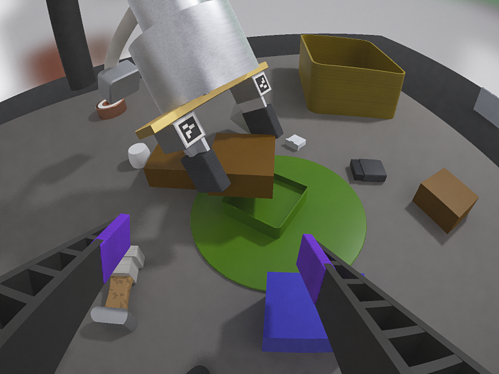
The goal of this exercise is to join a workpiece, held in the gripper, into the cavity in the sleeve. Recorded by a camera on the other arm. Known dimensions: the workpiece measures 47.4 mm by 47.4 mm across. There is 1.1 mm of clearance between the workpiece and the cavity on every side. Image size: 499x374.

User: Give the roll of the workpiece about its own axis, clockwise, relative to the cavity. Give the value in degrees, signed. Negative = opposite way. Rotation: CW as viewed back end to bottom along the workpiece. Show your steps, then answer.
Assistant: Across its bottom, its midline runs from [213, 173] to [273, 176]
Matched to the cavity, that would run from [219, 164] to [269, 186]
So it's rolled about 28° anticlockwise
Answer: -28
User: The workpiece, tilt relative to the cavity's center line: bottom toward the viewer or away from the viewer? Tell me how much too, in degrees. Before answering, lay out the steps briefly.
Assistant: Bottom at [243, 174]
20 mm back along its center line: [242, 154]
If it were straight, that would be at [242, 154]
The difference has a component of 0.6 px toward the viewer
At about 0.82 px/mm, that's 0.6 / 0.82 = 0.7 mm
Its back end leans asin(0.7 / 20) = 2° that way, so its bottom points away from the viewer
Answer: 2° away
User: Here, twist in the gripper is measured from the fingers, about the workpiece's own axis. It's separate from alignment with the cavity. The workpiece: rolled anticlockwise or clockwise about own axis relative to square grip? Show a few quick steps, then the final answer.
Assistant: Across its bottom, its midline runs from [213, 173] to [273, 176]
Square in the fingers, that would run from [219, 164] to [269, 186]
So it's rolled about 28° anticlockwise
Answer: anticlockwise
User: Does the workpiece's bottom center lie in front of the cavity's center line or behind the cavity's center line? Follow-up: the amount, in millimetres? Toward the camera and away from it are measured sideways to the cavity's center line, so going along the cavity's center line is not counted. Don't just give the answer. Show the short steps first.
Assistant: Bottom at [243, 174], cavity at [266, 193]
Gap along the axis ≈ 12.2 mm
Pushed straight in, it lands at [243, 185]
Its miss has a component of 8.1 px away from the viewer
Scale that way ≈ 0.87 px/mm
Offset = 8.1 / 0.87 = 9.3 mm
Answer: 9.3 mm behind
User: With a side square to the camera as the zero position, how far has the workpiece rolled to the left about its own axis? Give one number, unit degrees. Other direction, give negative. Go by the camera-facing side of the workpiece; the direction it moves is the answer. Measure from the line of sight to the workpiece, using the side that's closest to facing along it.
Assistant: +8
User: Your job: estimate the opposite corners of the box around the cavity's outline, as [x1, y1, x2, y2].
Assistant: [222, 166, 307, 227]
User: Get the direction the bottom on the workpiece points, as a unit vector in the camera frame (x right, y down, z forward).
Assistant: [0.02, 0.70, 0.72]
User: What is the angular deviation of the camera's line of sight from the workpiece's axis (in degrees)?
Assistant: 47
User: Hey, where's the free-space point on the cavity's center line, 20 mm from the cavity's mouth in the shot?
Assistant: [266, 174]
